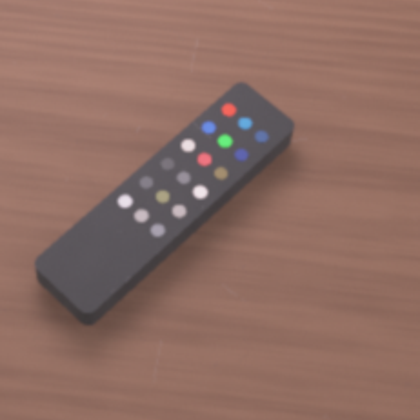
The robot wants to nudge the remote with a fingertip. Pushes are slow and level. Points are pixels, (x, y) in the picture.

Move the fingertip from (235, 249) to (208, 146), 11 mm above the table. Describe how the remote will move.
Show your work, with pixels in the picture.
In the picture, it goes mostly up.
The center of mass is at (167, 199).
The push's line passes right of the center of mass.
Pushing up, right of the center of mass, turns it counterclockwise.
Answer: It slides, and turns counterclockwise by about 25° (seen from above).
